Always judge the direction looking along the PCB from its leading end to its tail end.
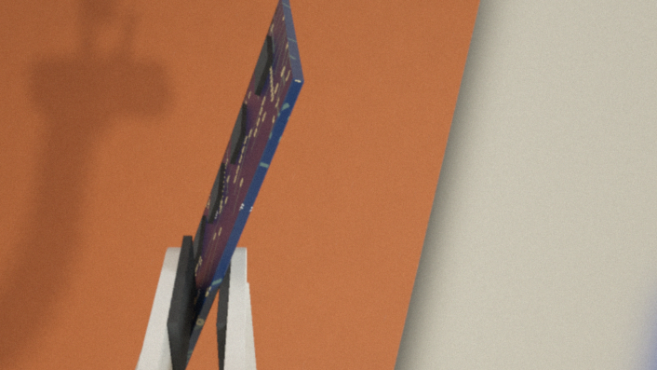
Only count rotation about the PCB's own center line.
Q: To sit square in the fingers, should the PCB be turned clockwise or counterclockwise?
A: Clockwise
